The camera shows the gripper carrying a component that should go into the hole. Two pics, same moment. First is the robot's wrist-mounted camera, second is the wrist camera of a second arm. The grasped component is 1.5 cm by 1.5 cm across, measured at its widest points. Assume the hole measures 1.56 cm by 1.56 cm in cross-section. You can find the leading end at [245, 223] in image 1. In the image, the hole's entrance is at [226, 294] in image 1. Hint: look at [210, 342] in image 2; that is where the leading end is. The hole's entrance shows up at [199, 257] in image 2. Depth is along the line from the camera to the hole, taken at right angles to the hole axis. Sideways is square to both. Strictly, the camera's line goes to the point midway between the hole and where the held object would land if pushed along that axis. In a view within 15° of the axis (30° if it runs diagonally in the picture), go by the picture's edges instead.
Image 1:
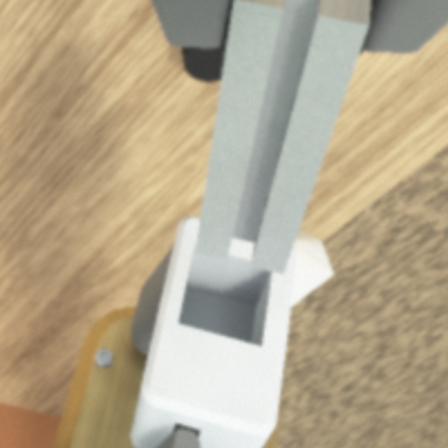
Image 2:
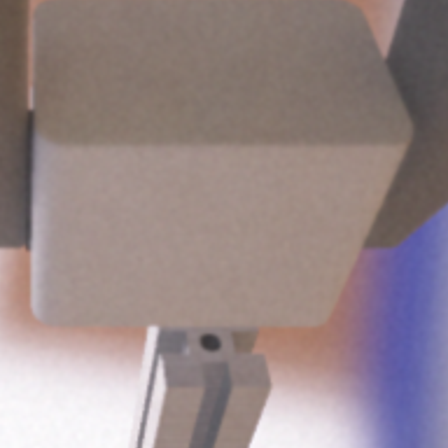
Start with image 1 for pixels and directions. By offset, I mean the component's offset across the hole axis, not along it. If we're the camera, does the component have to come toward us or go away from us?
toward us

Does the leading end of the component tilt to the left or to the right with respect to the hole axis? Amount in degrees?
2.6° right
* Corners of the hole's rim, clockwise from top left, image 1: [194, 245], [273, 266], [262, 347], [177, 323]
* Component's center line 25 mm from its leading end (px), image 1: [264, 145]
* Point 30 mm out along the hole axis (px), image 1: [253, 219]
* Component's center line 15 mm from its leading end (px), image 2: [195, 397]
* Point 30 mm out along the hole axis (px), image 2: [170, 376]
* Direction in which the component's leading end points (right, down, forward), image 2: [0.00, -0.71, -0.70]
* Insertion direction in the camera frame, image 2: [0.00, -0.68, -0.74]
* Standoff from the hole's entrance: 19.8 mm
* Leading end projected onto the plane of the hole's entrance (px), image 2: [234, 259]
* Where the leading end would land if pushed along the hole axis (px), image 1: [229, 271]
